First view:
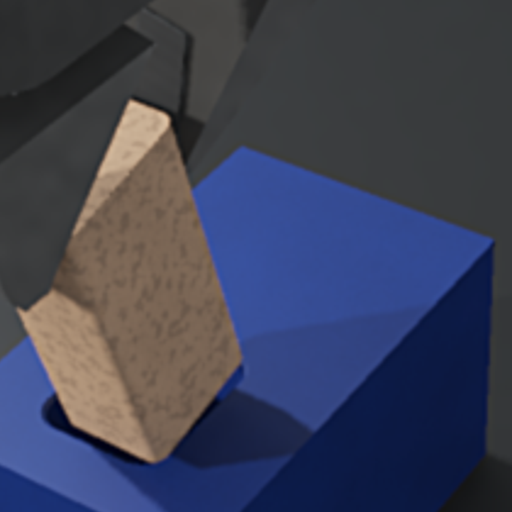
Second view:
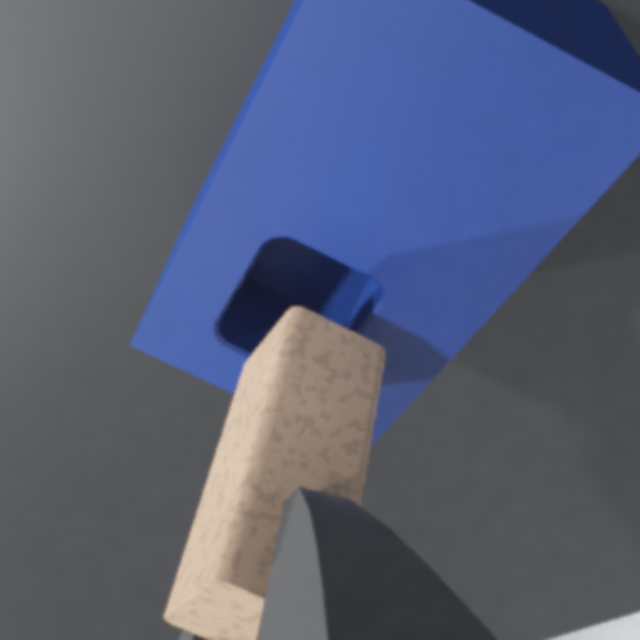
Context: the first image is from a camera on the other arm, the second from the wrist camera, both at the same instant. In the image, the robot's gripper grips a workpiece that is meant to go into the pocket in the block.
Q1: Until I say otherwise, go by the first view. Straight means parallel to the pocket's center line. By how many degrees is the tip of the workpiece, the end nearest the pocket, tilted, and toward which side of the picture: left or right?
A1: 8° to the right
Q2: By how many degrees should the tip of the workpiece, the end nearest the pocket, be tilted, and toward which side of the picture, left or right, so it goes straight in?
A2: 8° to the left
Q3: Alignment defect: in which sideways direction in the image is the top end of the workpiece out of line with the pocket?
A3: Left
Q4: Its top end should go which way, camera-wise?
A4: Away from the camera.
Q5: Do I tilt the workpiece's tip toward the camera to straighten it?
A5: Yes.
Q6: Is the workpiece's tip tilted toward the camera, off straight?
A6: No.
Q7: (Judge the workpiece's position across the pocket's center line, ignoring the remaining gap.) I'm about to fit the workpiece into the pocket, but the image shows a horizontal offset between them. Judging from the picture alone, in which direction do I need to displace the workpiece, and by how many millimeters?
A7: Left, 1.8 mm.
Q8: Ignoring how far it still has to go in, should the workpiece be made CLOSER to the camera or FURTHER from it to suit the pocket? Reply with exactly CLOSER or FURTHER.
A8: FURTHER
